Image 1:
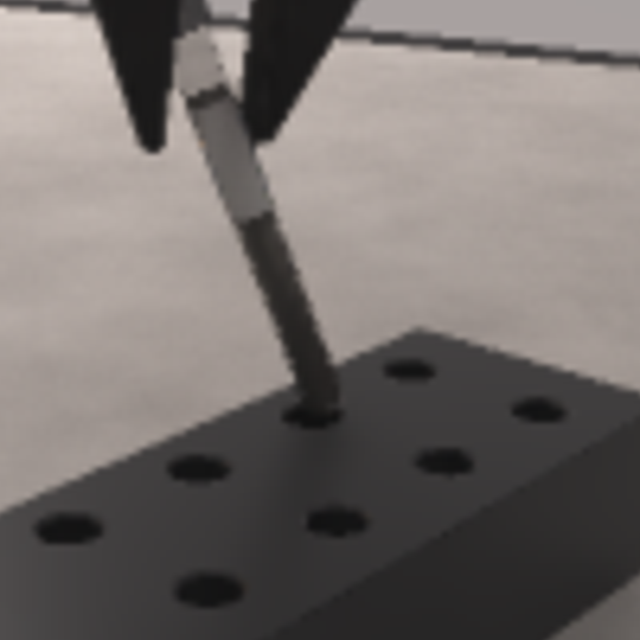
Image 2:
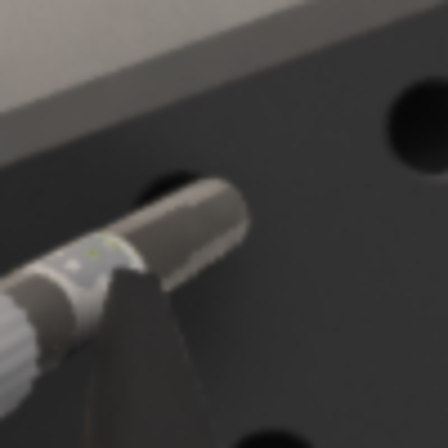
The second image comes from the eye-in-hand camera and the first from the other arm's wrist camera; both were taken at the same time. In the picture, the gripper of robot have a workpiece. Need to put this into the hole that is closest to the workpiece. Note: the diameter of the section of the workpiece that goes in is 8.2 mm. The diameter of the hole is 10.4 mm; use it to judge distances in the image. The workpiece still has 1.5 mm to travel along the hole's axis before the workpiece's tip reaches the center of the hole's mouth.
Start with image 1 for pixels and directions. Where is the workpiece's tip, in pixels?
(325, 402)
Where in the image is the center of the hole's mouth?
(312, 415)
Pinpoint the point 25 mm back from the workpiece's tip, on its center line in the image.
(279, 282)
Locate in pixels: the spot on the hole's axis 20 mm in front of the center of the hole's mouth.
(312, 308)
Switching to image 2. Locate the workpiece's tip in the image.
(214, 215)
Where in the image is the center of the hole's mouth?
(181, 224)
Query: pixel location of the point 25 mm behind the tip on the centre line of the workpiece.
(148, 253)
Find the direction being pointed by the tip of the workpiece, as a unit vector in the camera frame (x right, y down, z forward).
[0.28, 0.06, 0.96]
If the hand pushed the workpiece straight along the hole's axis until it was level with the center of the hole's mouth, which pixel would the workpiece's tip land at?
(213, 212)
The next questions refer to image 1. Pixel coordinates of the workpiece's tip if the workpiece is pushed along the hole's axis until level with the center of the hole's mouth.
(325, 409)
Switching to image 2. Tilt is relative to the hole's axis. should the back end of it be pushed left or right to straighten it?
right
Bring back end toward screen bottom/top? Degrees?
Toward screen bottom, 3°
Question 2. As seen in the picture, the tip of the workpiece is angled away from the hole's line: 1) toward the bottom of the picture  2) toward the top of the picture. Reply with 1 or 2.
1
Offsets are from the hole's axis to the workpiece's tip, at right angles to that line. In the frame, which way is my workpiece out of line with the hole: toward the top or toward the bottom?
top
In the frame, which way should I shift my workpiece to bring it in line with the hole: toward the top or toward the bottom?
bottom
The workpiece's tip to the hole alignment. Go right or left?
Left
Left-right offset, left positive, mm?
-3.6 mm
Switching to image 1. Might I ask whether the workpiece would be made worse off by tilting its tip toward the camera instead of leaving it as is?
No
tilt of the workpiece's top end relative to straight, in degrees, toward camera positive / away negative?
+8°
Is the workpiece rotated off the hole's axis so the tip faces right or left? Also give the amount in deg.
19 degrees right
